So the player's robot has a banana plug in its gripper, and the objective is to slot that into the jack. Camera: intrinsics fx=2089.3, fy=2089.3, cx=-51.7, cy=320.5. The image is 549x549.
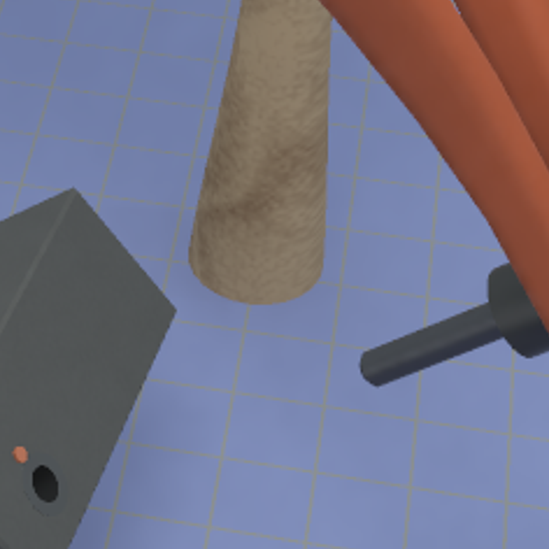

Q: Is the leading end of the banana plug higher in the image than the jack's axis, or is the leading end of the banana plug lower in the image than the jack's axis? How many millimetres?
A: Higher, 0.4 mm
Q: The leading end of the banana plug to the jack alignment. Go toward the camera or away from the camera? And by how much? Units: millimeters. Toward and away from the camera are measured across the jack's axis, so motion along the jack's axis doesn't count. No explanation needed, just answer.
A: Toward, 1.1 mm
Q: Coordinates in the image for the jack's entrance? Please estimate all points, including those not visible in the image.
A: (45, 484)
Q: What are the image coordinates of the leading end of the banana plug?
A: (367, 371)
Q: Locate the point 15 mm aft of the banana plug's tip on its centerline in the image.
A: (489, 322)
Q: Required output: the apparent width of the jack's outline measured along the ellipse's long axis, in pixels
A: 39 px
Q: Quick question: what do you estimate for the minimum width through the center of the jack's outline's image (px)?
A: 25 px
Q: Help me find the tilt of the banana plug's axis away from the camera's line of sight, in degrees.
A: 61 degrees
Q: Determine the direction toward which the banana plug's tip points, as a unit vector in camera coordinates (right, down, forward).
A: [-0.70, 0.34, 0.63]
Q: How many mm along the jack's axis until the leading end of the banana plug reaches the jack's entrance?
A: 46.7 mm
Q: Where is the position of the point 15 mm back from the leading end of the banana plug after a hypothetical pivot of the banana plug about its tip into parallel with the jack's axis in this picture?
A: (489, 329)
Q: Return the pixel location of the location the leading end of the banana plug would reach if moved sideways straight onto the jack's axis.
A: (363, 376)
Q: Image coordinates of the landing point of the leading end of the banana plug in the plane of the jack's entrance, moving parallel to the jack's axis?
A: (49, 479)
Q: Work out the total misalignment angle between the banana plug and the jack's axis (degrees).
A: 3 degrees
